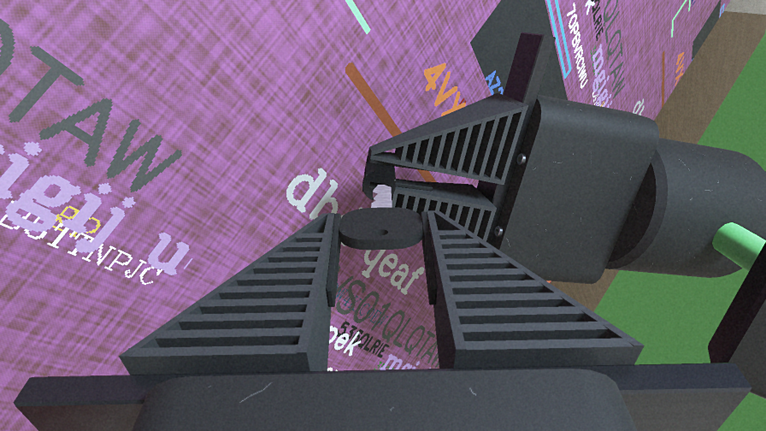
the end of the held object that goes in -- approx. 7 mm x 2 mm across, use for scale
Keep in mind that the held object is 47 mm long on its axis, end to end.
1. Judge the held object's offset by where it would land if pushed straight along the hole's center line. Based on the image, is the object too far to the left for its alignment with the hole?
No
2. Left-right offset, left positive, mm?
-0.8 mm
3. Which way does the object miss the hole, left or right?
right
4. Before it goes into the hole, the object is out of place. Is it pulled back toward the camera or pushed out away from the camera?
Pulled back
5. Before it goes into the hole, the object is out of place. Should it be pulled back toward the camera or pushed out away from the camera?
Pushed out
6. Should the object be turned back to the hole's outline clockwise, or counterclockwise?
clockwise
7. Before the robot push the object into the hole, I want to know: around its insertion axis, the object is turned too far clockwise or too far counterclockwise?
Too far counterclockwise
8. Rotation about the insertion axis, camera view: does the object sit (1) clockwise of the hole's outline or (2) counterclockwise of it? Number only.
2
